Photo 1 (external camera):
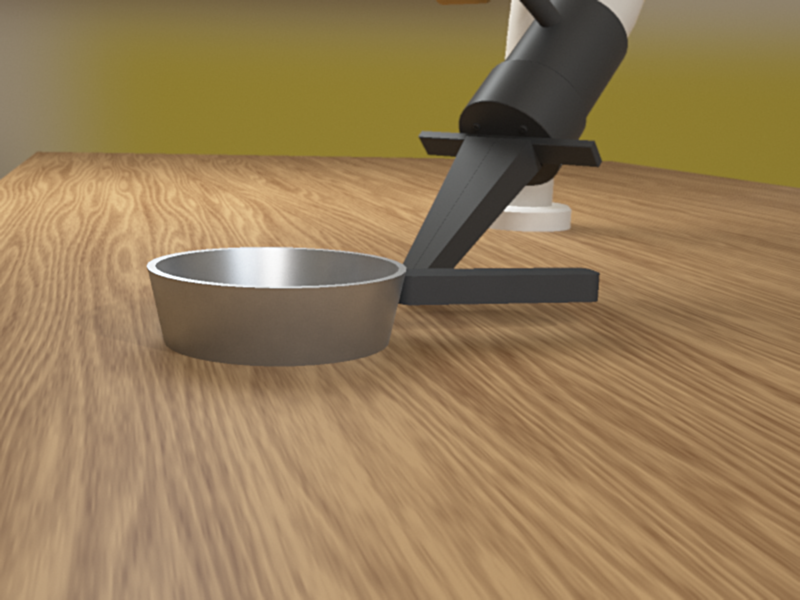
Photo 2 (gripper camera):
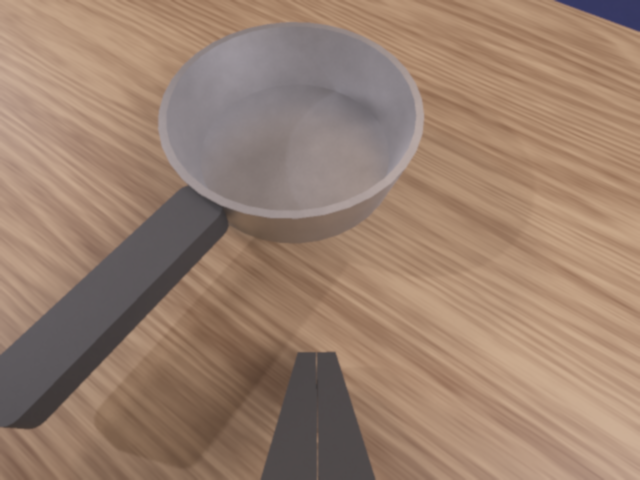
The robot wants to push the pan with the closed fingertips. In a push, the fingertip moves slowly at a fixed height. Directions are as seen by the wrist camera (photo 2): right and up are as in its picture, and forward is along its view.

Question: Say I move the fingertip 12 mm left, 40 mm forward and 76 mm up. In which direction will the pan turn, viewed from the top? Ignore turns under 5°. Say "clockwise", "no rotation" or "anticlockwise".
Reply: no rotation

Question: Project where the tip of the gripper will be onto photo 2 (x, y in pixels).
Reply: (293, 185)

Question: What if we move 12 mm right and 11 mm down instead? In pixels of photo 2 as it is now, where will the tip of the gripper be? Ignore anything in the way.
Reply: (346, 391)

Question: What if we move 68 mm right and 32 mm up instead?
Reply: (489, 283)

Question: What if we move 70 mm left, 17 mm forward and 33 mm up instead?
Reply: (155, 277)
